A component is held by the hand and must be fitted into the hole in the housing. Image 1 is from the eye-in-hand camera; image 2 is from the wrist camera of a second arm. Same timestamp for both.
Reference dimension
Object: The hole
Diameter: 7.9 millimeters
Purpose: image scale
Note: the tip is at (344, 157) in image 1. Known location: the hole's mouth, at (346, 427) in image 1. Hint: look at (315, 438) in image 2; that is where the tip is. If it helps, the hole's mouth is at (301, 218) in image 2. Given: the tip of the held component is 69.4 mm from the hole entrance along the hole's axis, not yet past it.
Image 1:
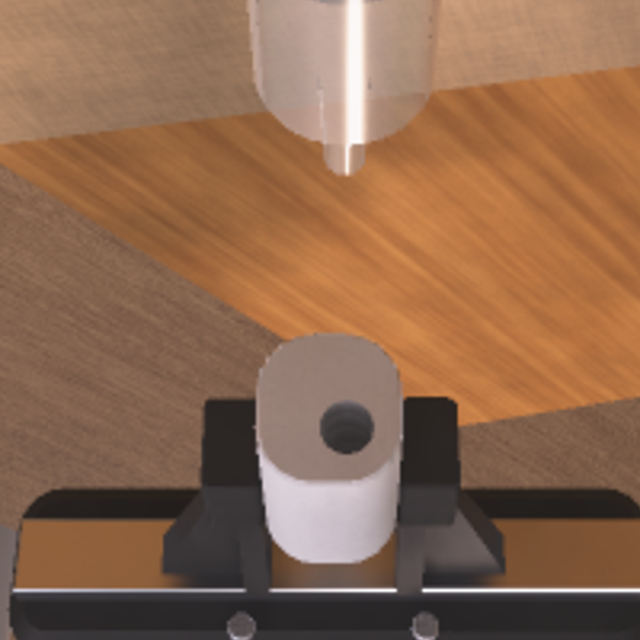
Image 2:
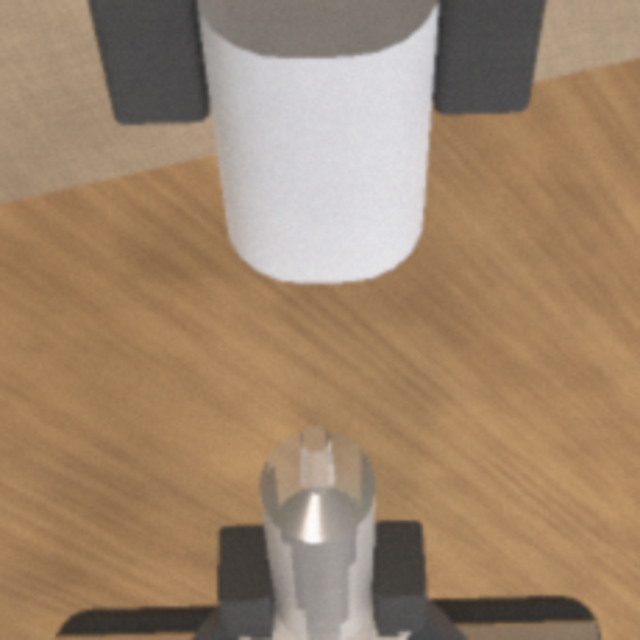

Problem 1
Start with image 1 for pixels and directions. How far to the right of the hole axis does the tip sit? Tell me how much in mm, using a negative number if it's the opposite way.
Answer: -0.1
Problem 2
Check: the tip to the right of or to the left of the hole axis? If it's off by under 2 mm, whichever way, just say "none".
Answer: none
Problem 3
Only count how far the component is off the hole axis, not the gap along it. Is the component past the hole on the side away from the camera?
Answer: Yes
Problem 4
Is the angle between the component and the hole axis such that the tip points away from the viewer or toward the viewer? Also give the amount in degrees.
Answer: toward, 1 degree
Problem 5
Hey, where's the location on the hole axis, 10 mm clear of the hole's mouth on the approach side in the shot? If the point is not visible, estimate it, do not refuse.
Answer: (346, 401)
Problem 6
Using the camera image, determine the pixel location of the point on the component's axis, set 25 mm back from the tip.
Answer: (344, 30)
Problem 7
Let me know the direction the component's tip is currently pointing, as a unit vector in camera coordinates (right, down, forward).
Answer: [0.01, 0.63, 0.78]
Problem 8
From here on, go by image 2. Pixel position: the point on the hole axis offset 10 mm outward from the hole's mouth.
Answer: (303, 266)
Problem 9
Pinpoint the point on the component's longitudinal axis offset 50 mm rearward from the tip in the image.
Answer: (321, 550)
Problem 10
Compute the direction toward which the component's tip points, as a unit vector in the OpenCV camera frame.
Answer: [-0.02, -0.59, -0.81]
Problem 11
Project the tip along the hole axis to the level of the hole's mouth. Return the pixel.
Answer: (301, 178)
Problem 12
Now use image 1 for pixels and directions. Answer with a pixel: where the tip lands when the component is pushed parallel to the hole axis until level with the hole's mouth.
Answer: (345, 391)
